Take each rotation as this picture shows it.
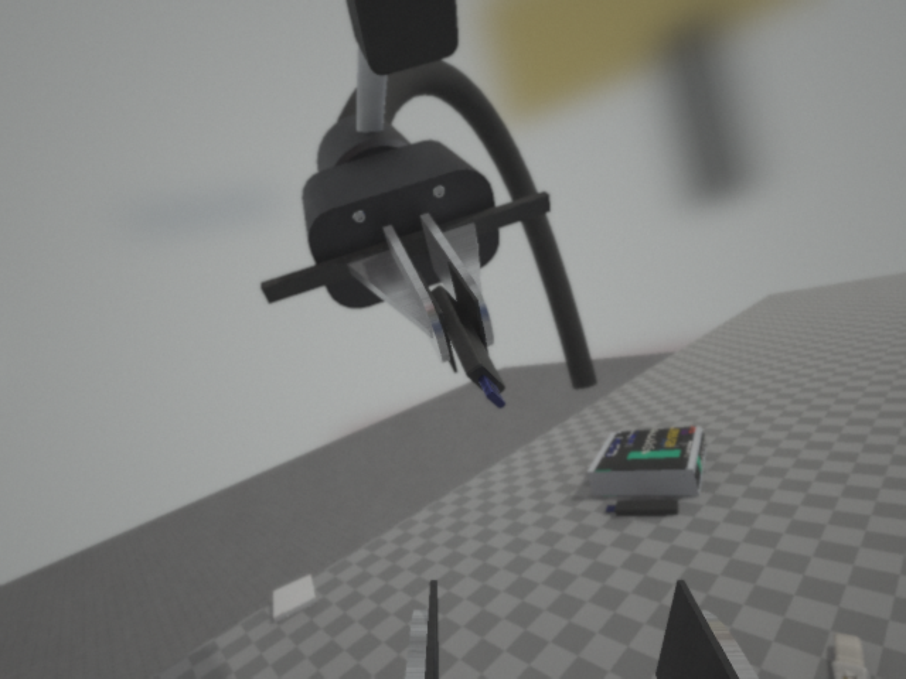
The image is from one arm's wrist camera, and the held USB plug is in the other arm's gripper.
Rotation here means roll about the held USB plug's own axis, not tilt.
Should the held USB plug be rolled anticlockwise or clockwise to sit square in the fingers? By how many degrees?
24 deg clockwise
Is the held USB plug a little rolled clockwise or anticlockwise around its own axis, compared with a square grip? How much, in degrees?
24 deg anticlockwise
